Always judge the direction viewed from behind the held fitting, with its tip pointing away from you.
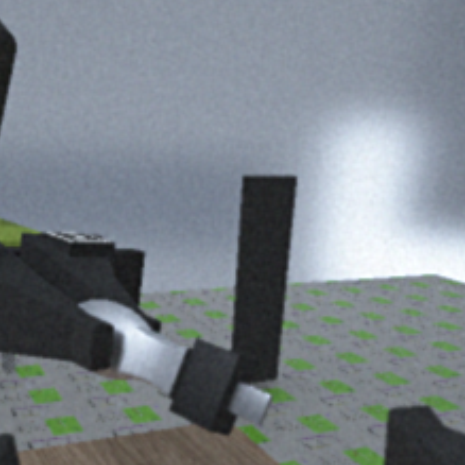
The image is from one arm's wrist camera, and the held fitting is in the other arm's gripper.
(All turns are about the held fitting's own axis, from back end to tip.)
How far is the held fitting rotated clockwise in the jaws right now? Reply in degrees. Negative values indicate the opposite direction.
-19
